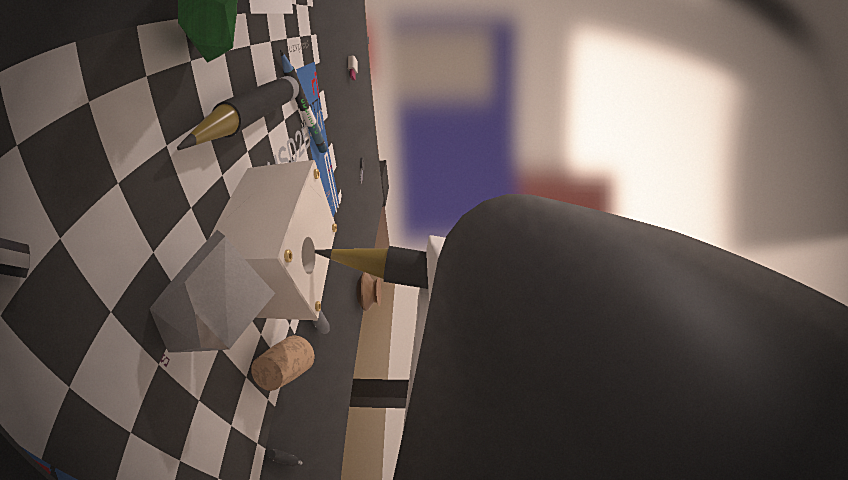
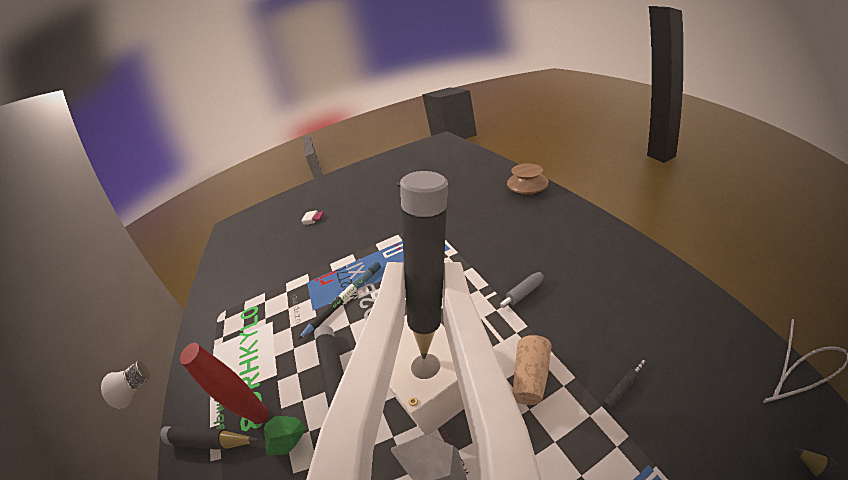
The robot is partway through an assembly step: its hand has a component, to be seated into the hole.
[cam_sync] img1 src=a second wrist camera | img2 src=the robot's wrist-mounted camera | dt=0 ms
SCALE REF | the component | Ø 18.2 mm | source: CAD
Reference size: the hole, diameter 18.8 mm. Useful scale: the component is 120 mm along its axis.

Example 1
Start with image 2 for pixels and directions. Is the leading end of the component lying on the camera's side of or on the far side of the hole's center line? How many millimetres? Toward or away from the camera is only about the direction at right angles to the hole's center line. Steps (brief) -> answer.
Image 2: leading end at (424, 358), hole at (425, 366)
Image 1: leading end at (315, 251), hole at (308, 255)
Let g be the gap along the axis, d the offset away from image 2's camera, and s the offset to the right in image 2
s ≈ 0.9 mm
In image 2 it looks 5.2 mm out along the axis: 0.54 g + 0.84 d = 5.2
In image 1 it looks 3.2 mm out along the axis: 0.93 g + 0.31 d + 0.21 s = 3.2
Solving: g = 1.5 mm, d = 5.2 mm
Final answer: 5.2 mm to the far side

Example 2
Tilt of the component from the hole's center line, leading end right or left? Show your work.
Leading end at (424, 358)
50 mm back along its center line: (424, 305)
If it were straight, that would be at (404, 307)
The difference has a component of 19.1 px right
At about 1.94 px/mm, that's 19.1 / 1.94 = 9.8 mm
Its rear end leans asin(9.8 / 50) = 11° that way, so its leading end points left
Final answer: left
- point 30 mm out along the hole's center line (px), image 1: (367, 254)
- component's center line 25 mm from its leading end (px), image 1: (362, 259)
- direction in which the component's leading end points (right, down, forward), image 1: [-0.99, -0.16, -0.04]
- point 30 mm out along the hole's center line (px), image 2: (414, 339)
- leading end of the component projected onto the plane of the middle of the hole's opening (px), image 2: (424, 359)
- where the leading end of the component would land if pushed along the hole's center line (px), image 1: (312, 251)

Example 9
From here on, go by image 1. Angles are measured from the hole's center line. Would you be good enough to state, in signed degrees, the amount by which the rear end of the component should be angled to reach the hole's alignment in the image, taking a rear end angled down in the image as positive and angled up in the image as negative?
-11°

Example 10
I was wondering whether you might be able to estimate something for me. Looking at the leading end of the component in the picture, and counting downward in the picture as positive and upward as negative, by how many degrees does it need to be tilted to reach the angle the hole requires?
+11°
